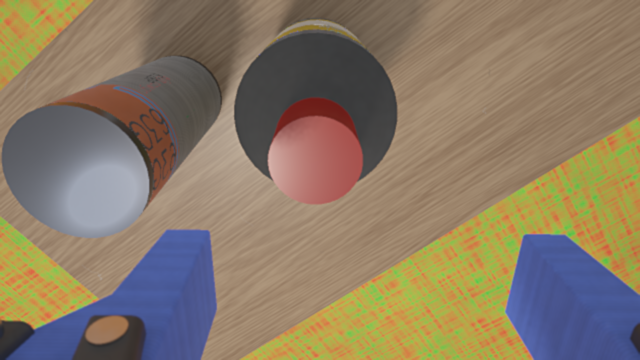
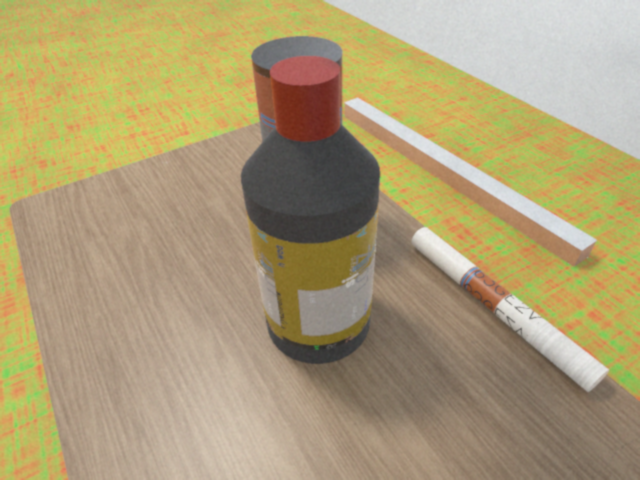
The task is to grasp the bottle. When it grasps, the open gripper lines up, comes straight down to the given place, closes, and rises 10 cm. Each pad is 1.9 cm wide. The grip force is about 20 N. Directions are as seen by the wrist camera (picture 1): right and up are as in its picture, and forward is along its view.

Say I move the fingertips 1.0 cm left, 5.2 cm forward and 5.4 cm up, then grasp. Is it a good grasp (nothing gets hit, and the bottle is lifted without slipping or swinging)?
No

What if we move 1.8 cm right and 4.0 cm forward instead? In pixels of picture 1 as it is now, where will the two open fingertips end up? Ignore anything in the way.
(311, 240) and (513, 243)

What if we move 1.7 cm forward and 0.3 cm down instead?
(231, 271) and (481, 274)

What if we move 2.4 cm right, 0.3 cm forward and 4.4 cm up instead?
(336, 45) and (625, 51)

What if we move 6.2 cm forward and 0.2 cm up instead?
(259, 227) and (431, 230)

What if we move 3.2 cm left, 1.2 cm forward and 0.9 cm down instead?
(82, 300) and (347, 302)
